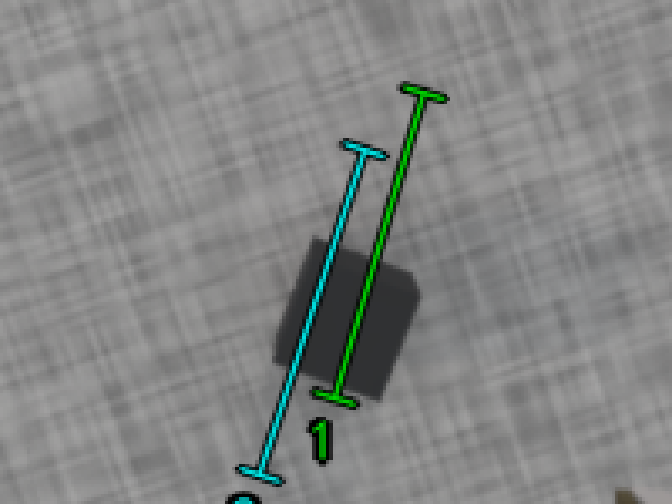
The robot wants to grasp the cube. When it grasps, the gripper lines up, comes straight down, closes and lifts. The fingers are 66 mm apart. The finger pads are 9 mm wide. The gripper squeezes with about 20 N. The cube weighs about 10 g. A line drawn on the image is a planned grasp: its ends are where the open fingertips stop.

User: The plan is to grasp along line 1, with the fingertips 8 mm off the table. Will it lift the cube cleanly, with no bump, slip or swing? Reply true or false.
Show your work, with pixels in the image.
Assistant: Open fingertips: [334, 398] and [423, 93]
Way in: clear.
The fingers overlap it by 15 mm from their tips.
Width at the pads: 22 mm
Once gripped, the pads press on it about 5° from head-on.
Weight: about 10 g
Center of mass: [345, 315], 3 mm horizontally from the middle of where it's gripped
The pads can hold that.
Answer: true
